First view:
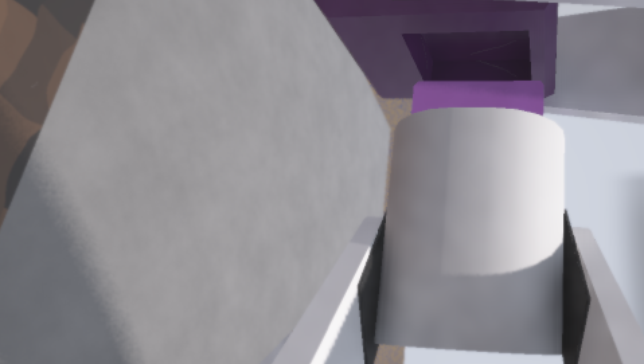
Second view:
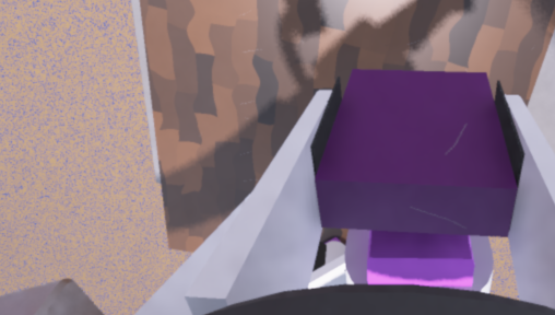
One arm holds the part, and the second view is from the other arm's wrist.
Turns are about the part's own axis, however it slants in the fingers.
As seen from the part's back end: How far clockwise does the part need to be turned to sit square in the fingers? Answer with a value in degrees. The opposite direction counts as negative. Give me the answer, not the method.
5.2
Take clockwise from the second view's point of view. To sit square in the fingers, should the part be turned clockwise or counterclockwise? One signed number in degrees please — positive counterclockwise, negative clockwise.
5.2
